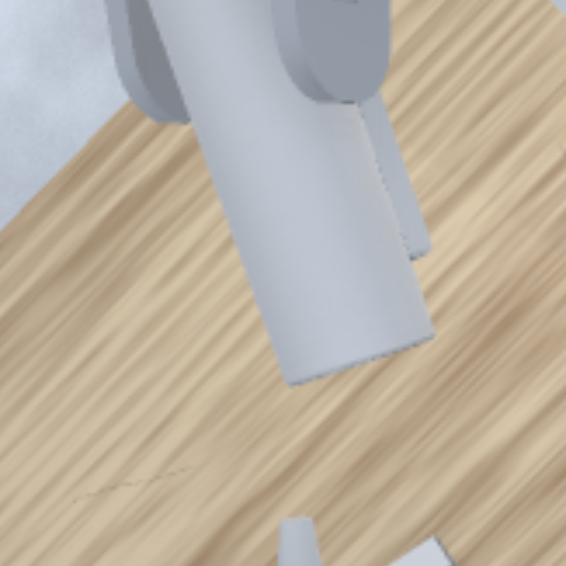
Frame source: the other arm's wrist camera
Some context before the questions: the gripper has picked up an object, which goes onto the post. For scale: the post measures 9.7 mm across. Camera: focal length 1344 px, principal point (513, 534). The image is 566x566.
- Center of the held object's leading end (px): (362, 363)
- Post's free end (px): (296, 519)
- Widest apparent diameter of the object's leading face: 157 px
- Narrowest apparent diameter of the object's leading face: 3 px
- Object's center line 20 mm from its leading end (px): (287, 148)
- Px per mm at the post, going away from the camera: 2.0
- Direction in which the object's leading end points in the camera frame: [0.32, 0.94, 0.14]
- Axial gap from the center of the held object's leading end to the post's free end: 13.4 mm
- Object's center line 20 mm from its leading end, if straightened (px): (348, 135)
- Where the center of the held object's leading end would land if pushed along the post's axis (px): (371, 508)

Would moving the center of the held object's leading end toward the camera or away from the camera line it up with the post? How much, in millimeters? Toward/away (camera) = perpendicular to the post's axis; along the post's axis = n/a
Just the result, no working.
3.2 mm toward

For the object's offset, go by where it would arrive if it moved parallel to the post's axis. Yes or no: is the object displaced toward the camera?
No

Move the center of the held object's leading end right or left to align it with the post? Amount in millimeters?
6.9 mm left

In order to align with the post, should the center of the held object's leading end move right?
No

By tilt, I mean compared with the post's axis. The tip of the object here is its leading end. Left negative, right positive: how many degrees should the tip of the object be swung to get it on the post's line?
-16°

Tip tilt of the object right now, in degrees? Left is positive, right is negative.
-16°

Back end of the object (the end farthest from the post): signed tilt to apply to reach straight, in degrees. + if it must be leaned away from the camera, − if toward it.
-5°

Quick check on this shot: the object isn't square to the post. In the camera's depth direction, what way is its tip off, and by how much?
Toward the camera, 5°
